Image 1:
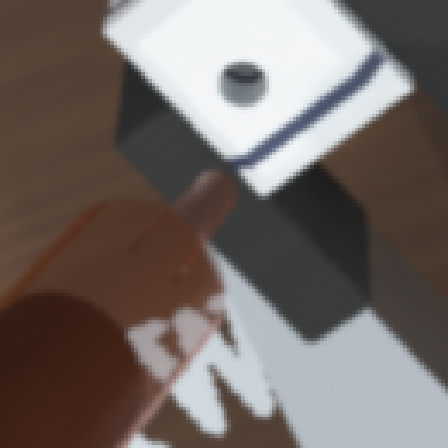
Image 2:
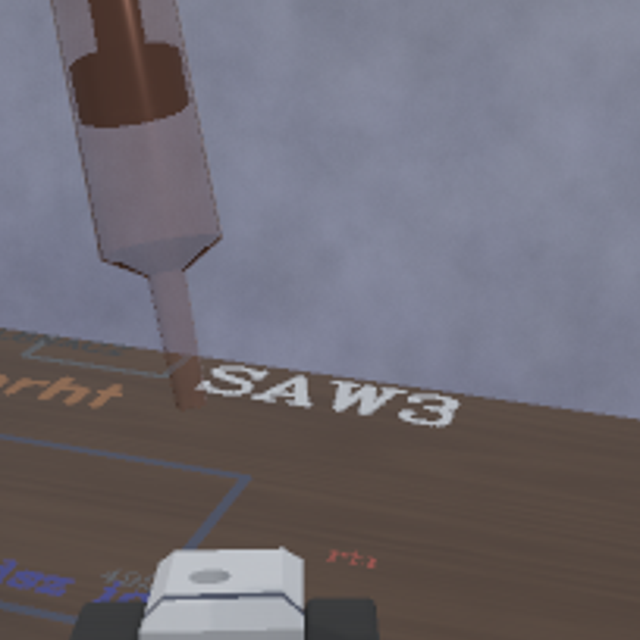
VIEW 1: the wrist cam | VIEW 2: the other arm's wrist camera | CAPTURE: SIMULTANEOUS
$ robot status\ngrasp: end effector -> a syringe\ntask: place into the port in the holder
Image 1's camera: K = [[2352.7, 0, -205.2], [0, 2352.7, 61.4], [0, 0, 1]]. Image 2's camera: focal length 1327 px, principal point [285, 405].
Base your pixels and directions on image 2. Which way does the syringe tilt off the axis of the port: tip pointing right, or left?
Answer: Right
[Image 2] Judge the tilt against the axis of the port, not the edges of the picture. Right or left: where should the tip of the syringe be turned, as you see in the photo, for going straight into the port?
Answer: left
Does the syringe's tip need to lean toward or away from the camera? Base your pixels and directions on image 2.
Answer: It needs to lean away from the camera.
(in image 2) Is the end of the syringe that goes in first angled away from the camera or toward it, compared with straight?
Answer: toward
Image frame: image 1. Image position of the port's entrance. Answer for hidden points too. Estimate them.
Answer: [242, 84]
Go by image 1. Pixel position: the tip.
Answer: [217, 190]
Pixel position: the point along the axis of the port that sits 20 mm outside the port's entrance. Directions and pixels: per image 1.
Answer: [231, 182]
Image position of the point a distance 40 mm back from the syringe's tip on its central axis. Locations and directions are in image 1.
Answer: [38, 400]
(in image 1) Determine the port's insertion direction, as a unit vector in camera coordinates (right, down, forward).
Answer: [0.22, -0.42, 0.88]
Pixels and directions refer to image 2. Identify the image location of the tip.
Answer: [192, 407]
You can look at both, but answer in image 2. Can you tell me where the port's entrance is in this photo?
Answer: [209, 576]
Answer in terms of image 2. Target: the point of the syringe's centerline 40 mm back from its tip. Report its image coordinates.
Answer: [126, 69]
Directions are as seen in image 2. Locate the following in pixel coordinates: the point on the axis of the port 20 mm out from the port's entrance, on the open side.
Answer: [202, 413]
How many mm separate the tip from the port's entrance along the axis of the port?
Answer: 20.6 mm
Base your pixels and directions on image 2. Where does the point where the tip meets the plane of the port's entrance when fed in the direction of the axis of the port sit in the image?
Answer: [199, 575]
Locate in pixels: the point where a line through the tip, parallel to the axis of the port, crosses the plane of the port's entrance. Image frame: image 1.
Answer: [230, 89]
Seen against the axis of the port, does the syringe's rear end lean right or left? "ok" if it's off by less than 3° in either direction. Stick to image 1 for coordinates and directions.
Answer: Left
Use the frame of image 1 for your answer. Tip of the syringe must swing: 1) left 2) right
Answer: 1
